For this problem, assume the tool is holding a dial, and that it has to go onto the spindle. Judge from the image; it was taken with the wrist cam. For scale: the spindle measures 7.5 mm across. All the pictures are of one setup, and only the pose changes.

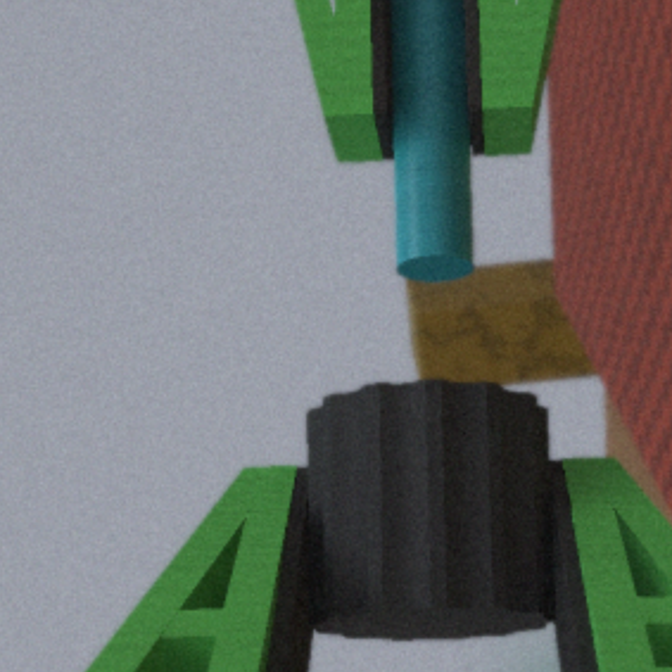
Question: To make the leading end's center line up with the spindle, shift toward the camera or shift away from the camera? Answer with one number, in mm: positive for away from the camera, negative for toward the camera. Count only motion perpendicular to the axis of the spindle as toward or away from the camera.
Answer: 11.9
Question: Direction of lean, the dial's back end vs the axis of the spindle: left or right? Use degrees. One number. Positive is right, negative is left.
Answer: 0
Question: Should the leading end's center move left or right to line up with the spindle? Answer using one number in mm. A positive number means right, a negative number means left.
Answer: 1.0
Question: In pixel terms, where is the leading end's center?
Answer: (427, 414)
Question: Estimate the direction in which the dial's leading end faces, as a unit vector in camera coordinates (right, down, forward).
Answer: [-0.03, -0.98, 0.20]

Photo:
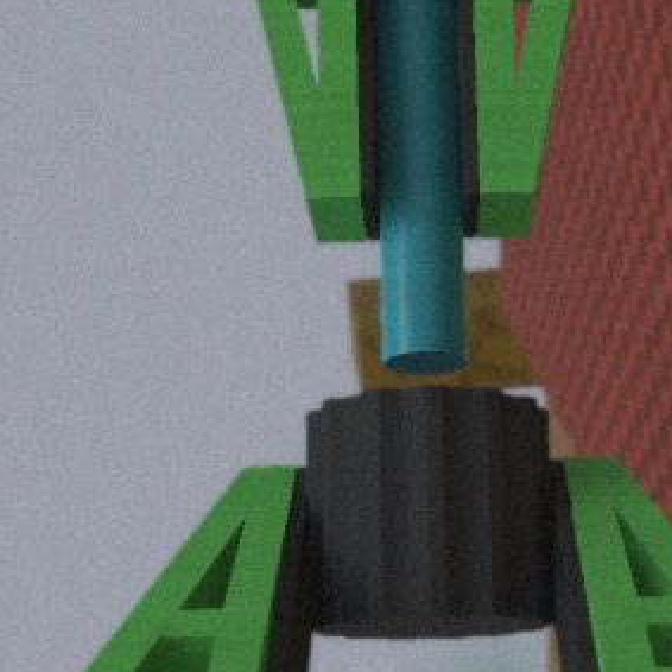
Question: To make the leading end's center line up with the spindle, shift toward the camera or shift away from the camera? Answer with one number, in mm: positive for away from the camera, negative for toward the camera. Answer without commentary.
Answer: 2.9
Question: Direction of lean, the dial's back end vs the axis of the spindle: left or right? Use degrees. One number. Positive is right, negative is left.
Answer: 0
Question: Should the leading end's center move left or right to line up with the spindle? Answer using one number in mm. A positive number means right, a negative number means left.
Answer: -0.1
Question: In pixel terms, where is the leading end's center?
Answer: (427, 416)
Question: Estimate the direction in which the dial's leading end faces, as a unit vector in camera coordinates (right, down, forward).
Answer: [-0.03, -0.99, 0.16]

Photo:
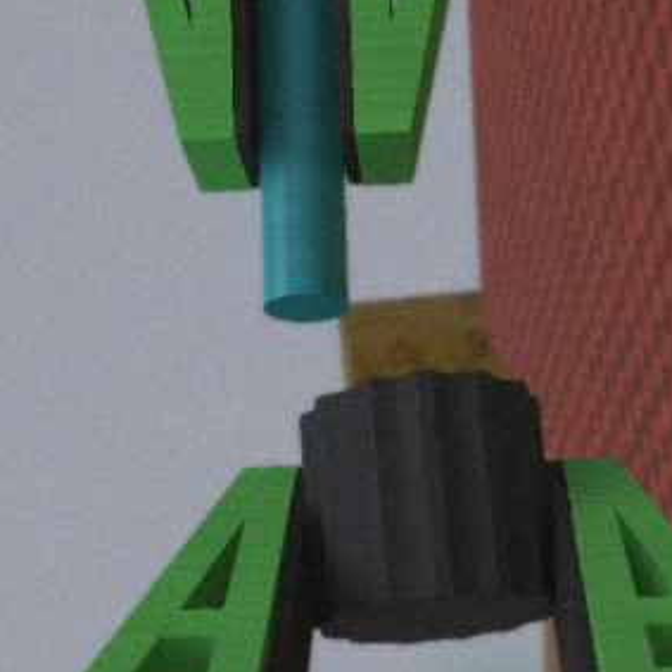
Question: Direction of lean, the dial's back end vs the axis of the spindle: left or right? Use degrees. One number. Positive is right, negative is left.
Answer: 3
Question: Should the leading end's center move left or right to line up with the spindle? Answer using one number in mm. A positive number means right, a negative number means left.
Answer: -9.4
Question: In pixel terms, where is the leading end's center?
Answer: (419, 413)
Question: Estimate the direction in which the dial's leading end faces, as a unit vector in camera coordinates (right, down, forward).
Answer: [-0.10, -0.96, 0.25]

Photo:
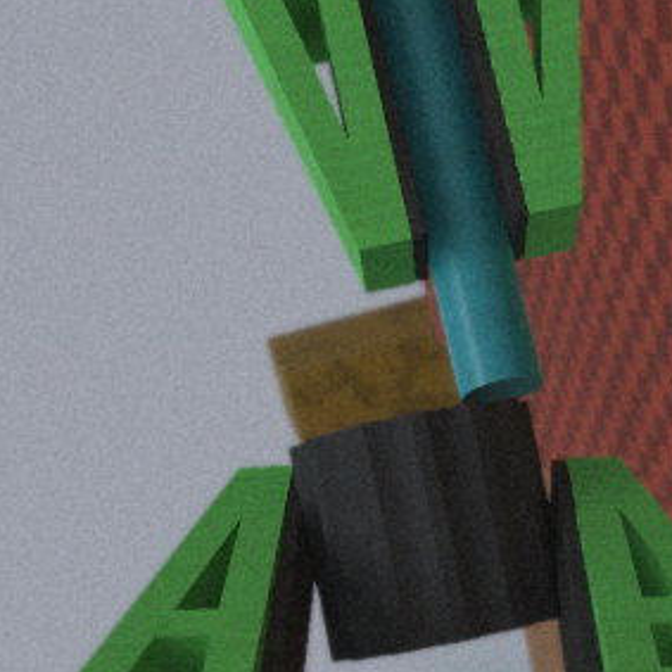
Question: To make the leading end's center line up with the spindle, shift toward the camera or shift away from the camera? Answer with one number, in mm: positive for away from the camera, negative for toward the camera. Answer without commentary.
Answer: 4.3
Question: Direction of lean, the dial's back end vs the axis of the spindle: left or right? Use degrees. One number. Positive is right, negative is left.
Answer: -1
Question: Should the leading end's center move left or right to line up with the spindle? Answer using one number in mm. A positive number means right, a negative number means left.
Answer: 8.5
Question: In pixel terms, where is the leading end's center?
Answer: (408, 425)
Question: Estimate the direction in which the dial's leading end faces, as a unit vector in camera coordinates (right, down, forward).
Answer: [-0.20, -0.98, 0.01]

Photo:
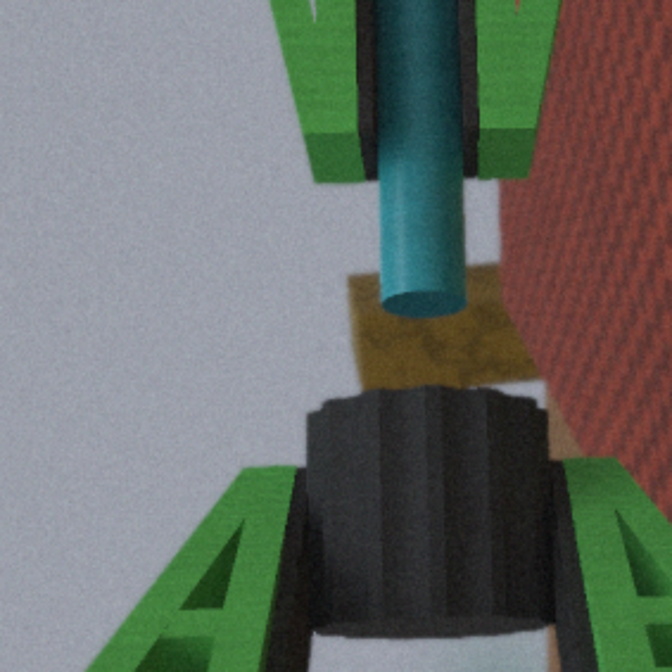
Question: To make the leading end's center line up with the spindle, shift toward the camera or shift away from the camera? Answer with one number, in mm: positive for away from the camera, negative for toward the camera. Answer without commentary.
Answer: 0.0
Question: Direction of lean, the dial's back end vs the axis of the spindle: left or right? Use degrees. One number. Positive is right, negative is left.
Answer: 0
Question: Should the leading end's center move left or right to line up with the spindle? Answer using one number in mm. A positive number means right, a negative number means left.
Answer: 0.0
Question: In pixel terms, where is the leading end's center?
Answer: (427, 416)
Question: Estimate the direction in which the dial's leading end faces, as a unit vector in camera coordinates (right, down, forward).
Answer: [-0.03, -0.99, 0.16]

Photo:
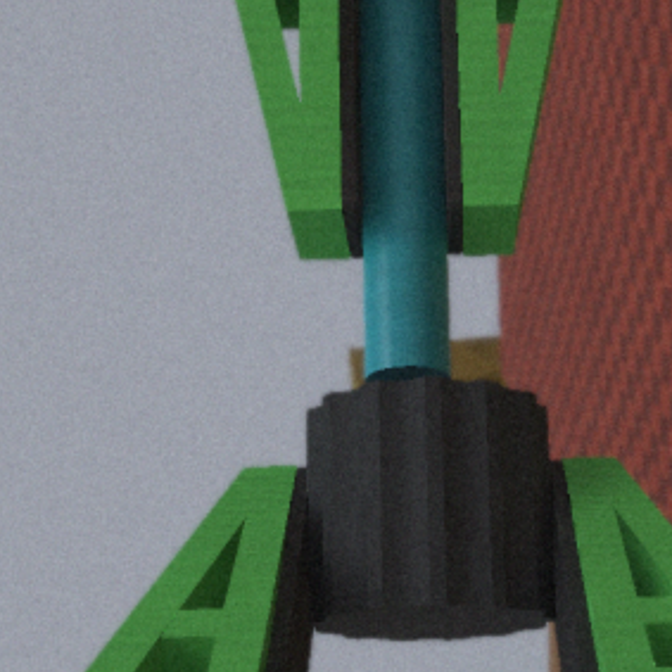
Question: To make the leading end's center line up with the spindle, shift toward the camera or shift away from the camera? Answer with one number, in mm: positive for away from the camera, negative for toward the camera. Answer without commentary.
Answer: 0.1
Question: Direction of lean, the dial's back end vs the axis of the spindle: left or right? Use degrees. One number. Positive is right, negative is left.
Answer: 0
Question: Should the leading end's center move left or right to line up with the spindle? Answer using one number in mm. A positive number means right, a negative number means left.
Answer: -1.6
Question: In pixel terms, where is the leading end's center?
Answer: (427, 414)
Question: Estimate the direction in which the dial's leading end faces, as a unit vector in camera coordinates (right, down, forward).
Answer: [-0.03, -0.98, 0.21]

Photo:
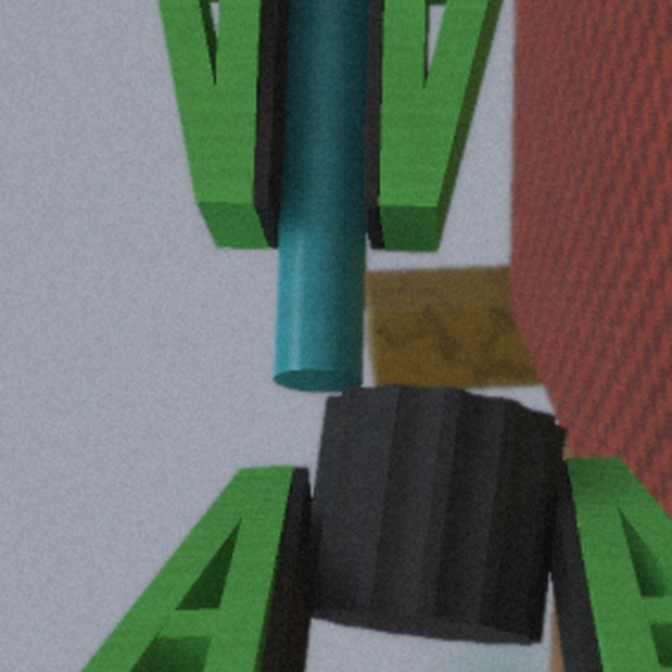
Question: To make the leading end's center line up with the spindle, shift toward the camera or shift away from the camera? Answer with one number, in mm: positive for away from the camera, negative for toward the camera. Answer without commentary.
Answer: -2.3
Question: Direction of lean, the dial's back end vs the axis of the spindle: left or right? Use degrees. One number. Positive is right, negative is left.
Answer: -6
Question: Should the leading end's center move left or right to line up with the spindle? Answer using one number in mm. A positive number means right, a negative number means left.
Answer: -10.9
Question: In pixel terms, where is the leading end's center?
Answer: (446, 417)
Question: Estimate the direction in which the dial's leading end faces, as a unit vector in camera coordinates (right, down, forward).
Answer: [0.12, -0.98, 0.15]

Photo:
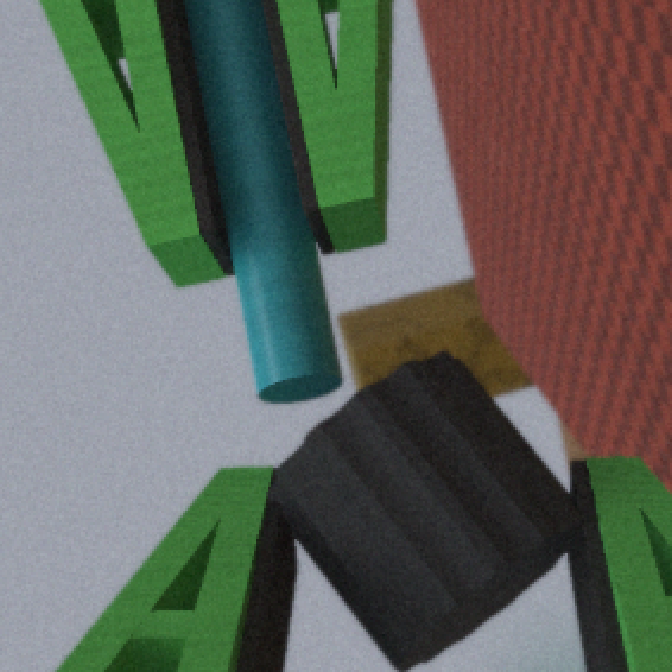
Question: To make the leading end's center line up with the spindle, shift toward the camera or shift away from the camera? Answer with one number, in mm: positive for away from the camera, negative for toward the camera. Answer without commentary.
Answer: 0.5
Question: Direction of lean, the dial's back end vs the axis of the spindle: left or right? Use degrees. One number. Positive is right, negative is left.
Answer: 26
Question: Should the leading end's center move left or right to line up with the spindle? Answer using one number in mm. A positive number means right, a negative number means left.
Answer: -4.7
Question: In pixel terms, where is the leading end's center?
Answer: (364, 431)
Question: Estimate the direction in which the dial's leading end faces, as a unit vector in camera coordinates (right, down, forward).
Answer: [-0.61, -0.77, 0.19]
